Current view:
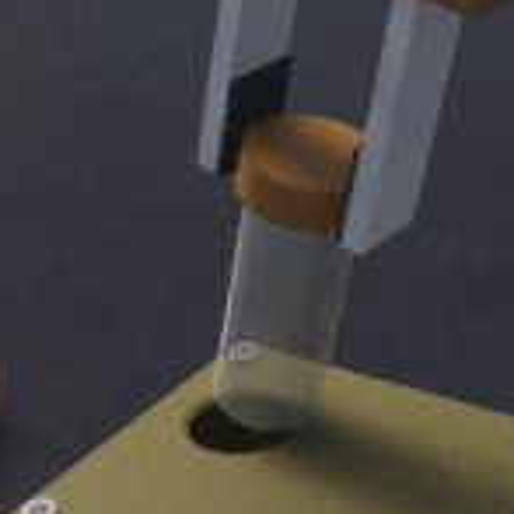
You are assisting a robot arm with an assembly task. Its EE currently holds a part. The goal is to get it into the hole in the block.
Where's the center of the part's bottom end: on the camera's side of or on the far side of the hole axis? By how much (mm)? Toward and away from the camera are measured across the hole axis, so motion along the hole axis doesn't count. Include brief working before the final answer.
Lower end at (266, 397), hole at (244, 419)
Gap along the axis ≈ 5.3 mm
Pushed straight in, it lands at (267, 420)
Its miss has a component of 2.6 px towards the camera
Scale that way ≈ 2.76 px/mm
Offset = 2.6 / 2.76 = 0.9 mm
Final answer: 0.9 mm to the camera's side
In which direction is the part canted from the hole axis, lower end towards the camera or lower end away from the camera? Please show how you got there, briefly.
If it were straight, the part would be seen about 59° from end-on
It's seen about 49° from end-on
Its rear end leans 59 - 49 = 10° towards the camera, so its lower end points away from the camera
Final answer: away
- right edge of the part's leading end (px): (314, 399)
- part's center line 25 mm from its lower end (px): (286, 295)
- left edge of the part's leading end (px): (218, 394)
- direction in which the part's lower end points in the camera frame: [-0.21, 0.85, 0.49]
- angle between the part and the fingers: 0°
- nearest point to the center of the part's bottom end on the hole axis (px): (242, 396)
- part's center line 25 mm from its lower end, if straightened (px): (260, 282)
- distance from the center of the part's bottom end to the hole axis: 4.7 mm
